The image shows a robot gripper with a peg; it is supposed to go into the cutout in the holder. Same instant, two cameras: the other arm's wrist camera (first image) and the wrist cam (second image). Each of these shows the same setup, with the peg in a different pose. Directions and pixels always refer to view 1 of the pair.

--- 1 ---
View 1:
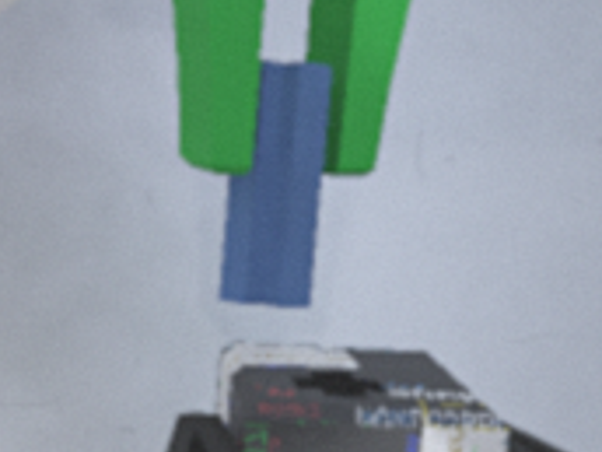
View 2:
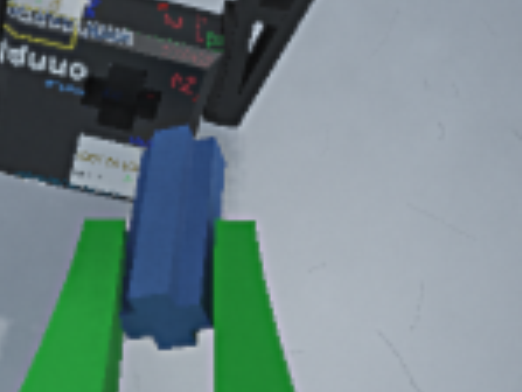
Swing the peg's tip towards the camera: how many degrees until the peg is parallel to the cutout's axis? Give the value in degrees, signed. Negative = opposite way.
-7

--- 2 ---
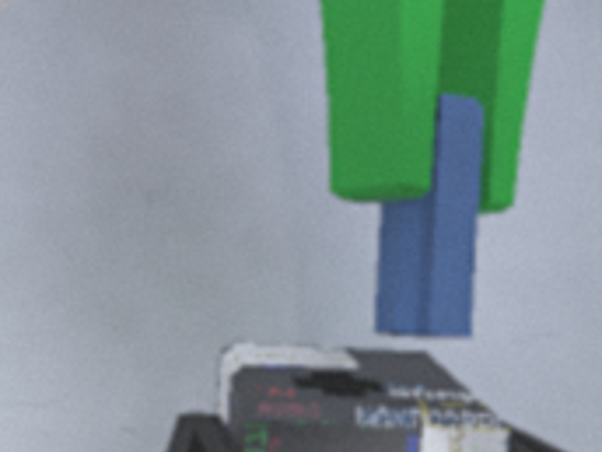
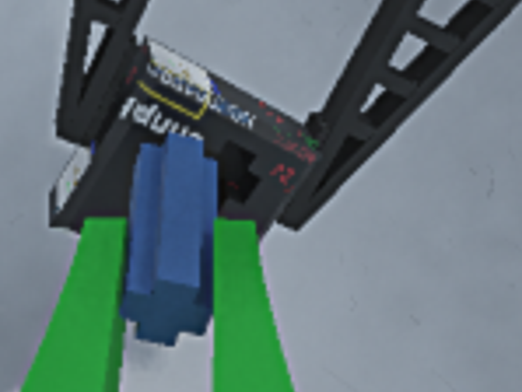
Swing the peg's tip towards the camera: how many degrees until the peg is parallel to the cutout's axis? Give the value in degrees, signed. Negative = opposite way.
-15

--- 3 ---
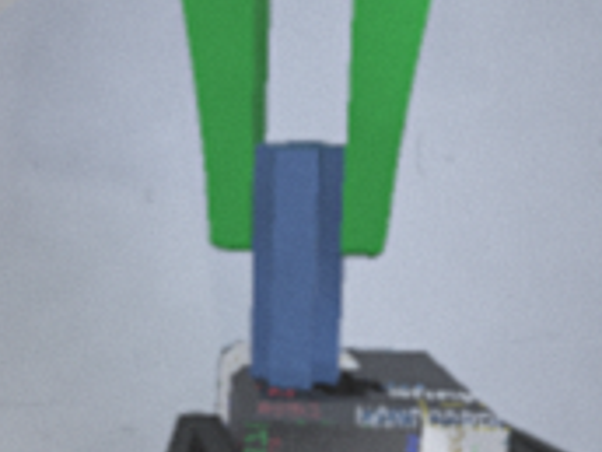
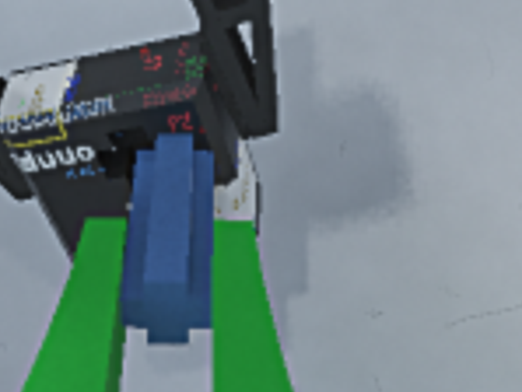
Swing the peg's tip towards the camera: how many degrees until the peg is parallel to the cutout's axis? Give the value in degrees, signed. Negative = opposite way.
+3

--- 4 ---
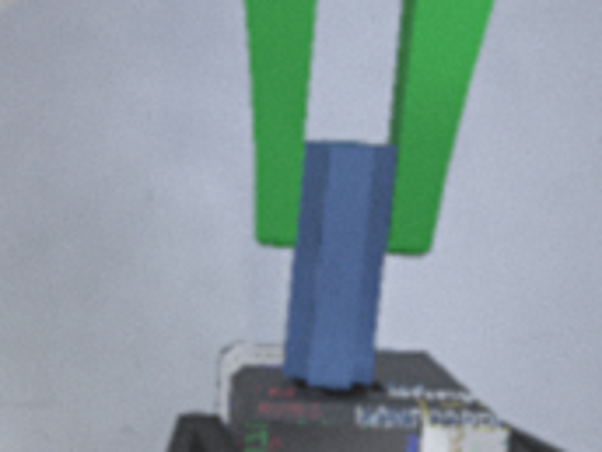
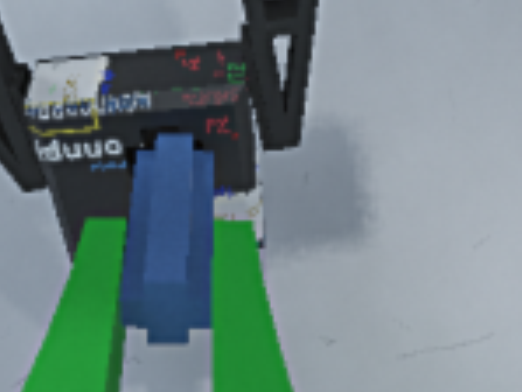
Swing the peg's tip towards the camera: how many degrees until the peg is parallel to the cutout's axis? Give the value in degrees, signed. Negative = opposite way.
0
